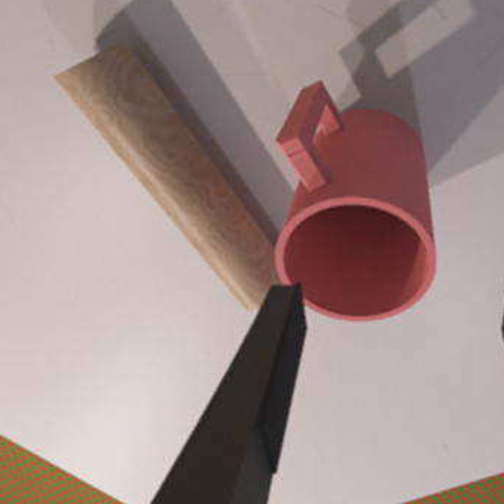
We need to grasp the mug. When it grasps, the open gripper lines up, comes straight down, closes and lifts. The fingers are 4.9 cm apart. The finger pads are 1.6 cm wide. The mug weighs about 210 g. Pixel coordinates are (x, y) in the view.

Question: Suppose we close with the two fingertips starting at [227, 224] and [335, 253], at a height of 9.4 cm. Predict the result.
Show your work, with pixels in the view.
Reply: Way in: clear.
The fingers overlap it by 0.3 cm from their tips.
Width at the pads: 0.4 cm
Once gripped, the pads press on it head-on.
Weight: about 210 g
Center of mass: [358, 190], 3.0 cm horizontally from the middle of where it's gripped
The pads can hold that.
Answer: It's held firmly, and lifts cleanly.
